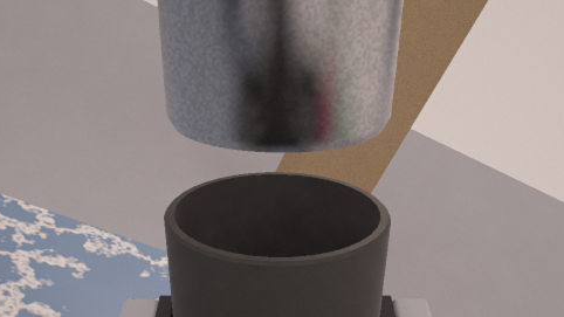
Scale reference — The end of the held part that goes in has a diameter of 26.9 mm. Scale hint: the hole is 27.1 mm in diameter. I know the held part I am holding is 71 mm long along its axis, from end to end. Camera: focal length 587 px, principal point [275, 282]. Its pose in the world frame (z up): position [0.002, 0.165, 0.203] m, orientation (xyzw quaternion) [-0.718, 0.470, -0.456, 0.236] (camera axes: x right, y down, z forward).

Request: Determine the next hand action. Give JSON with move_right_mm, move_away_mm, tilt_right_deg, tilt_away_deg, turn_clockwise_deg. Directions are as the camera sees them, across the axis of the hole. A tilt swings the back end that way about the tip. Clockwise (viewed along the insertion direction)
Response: {"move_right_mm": 0.0, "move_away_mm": 0.0, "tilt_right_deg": 0, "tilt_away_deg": 0, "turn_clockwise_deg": 0}

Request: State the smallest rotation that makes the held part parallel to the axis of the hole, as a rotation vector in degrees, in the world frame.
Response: [0, 0, 0]

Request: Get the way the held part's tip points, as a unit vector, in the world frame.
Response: [0.05, -0.42, -0.91]

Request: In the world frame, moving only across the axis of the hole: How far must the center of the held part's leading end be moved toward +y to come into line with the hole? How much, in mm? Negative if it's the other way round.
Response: 0.0

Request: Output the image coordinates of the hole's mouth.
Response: [277, 209]

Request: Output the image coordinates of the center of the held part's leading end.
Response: [278, 120]

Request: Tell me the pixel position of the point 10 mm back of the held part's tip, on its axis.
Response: [279, 31]

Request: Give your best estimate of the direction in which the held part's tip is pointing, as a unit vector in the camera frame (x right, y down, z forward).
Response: [-0.01, 0.86, 0.51]

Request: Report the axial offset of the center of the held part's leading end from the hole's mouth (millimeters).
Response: 11.8

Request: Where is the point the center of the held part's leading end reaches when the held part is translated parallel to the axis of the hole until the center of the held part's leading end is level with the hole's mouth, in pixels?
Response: [277, 209]
